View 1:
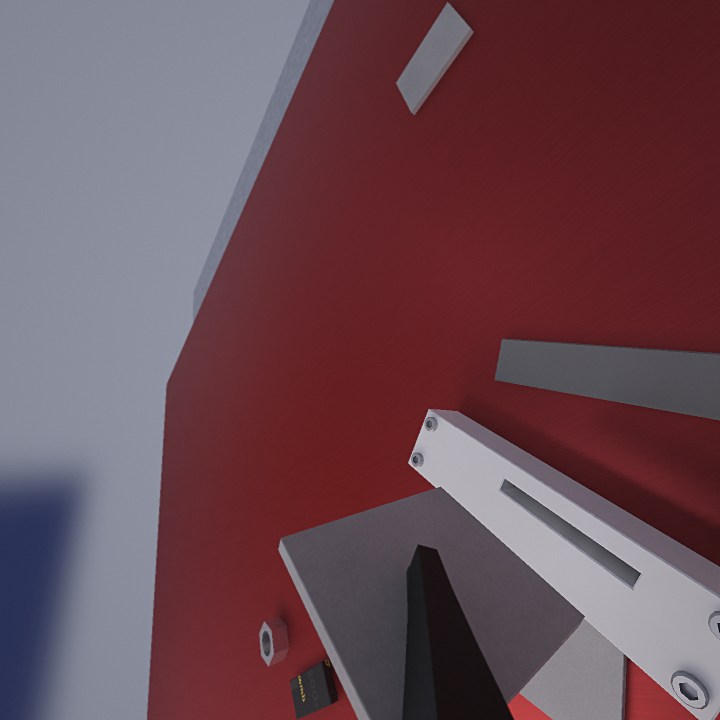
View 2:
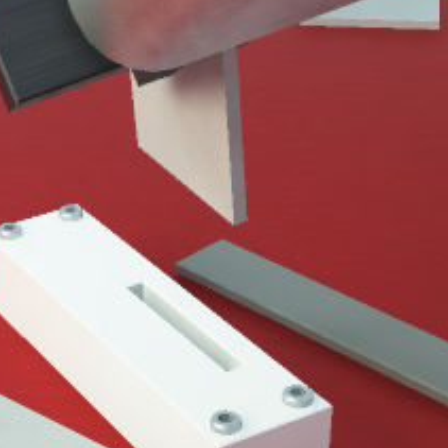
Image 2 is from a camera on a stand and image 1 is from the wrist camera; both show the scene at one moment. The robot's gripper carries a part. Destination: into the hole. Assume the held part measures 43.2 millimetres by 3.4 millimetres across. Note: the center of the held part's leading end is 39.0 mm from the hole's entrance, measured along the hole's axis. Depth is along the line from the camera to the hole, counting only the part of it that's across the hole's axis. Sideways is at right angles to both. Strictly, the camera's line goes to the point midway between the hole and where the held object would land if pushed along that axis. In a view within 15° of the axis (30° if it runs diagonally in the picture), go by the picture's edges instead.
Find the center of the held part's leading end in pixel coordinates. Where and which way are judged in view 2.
(190, 182)
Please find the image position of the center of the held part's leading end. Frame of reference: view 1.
(498, 544)
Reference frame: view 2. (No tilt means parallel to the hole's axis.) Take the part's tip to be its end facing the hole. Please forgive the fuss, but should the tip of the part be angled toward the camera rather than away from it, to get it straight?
Yes
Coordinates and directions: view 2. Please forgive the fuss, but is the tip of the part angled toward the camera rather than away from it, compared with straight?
No
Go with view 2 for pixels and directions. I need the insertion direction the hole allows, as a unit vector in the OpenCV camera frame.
[0.07, 0.87, 0.49]
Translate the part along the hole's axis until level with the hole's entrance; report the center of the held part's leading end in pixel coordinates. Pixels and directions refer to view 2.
(187, 322)
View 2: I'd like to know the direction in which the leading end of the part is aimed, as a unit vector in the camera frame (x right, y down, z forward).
[0.17, 0.81, 0.56]
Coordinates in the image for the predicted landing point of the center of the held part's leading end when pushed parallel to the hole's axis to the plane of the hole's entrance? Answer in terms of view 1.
(561, 523)
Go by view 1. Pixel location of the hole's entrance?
(558, 525)
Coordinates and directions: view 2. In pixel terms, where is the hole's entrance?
(182, 323)
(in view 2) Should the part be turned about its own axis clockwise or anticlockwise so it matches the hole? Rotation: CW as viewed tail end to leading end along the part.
Anticlockwise
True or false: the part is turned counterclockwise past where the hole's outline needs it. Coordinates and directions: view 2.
False
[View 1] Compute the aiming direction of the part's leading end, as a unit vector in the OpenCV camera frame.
[0.80, 0.01, 0.60]
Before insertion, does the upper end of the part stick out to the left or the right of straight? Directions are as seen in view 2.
left
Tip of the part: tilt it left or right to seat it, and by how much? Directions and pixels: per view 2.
Left by 5°
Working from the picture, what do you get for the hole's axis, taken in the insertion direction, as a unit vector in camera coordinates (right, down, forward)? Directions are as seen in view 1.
[0.79, 0.14, 0.60]
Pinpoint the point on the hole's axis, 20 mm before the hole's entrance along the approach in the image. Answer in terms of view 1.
(529, 535)
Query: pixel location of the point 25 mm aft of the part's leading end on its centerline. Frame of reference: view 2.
(182, 88)
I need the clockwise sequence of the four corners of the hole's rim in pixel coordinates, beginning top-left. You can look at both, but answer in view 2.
(125, 286), (142, 280), (244, 364), (226, 370)
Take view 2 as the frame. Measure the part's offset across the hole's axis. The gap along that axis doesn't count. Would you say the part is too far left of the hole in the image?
No
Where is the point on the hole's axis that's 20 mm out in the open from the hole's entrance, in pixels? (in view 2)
(183, 253)
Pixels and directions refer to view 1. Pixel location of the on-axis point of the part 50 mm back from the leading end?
(342, 632)
